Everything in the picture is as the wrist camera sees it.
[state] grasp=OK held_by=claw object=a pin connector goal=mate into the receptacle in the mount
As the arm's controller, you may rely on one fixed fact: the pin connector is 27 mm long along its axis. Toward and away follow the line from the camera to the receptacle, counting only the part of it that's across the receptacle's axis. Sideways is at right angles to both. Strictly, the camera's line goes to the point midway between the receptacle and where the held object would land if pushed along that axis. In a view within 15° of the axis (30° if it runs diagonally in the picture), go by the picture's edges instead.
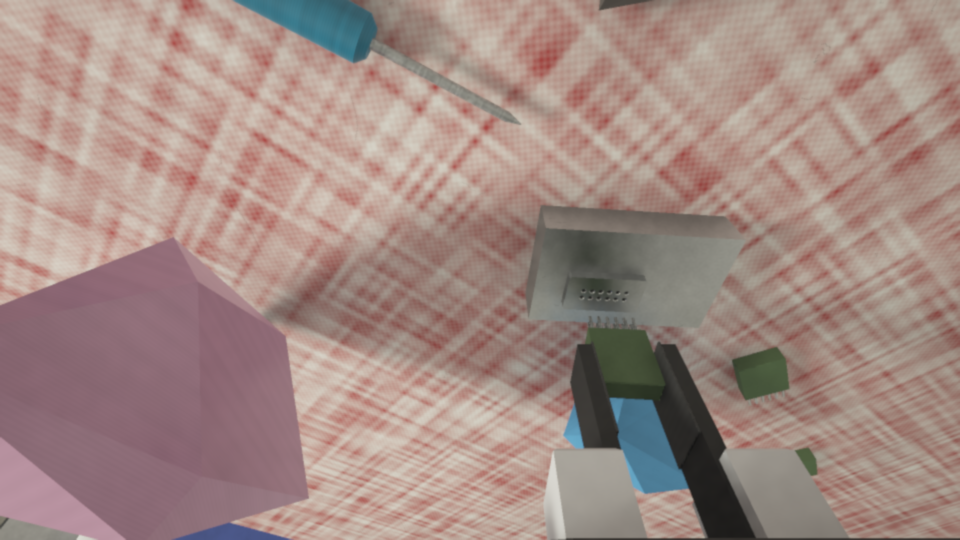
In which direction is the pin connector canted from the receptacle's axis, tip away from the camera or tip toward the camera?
away
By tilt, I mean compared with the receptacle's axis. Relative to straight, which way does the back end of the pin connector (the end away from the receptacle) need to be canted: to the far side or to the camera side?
Far side
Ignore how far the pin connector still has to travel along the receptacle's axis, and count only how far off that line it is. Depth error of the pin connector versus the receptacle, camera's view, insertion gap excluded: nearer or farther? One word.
farther
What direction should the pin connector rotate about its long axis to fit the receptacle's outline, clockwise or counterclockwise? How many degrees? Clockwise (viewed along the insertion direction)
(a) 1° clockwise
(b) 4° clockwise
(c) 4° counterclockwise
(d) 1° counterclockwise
b
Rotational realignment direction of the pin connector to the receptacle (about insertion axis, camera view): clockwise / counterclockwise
clockwise
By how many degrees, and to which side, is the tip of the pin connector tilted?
2° to the right
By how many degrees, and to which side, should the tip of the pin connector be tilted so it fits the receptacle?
2° to the left
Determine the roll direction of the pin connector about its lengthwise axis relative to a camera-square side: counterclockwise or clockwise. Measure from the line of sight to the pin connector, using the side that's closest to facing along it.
clockwise
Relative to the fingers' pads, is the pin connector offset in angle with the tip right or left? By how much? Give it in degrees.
4° right
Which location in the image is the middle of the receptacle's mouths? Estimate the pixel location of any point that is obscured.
(604, 295)
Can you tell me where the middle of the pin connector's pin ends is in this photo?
(610, 321)
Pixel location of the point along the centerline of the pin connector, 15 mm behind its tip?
(620, 357)
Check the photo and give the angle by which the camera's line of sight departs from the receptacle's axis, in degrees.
44
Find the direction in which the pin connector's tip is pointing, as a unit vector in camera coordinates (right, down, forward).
[0.07, -0.56, 0.82]
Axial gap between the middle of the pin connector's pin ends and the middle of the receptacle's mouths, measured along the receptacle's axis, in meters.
0.0016 m
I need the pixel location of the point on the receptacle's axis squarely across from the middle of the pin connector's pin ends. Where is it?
(605, 299)
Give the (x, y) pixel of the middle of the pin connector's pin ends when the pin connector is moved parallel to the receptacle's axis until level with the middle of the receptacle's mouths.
(609, 317)
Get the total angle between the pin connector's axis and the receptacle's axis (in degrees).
5
